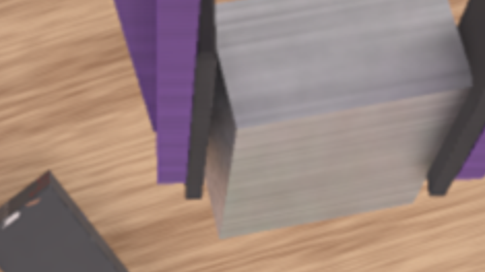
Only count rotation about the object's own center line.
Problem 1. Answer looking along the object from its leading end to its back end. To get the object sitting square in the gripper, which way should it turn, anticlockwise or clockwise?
anticlockwise
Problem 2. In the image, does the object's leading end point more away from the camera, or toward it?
away
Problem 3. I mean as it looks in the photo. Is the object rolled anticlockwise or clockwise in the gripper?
anticlockwise
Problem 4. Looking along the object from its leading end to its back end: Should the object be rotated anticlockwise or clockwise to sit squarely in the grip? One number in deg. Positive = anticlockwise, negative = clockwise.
11
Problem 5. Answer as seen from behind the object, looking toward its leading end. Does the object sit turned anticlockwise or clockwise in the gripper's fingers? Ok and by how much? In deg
11° anticlockwise
